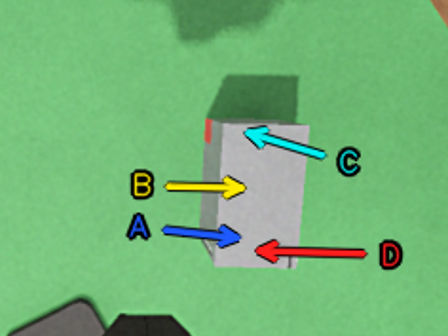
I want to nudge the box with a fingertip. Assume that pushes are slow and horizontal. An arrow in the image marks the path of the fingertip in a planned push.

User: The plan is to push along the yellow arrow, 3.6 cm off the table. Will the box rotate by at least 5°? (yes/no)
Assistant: no
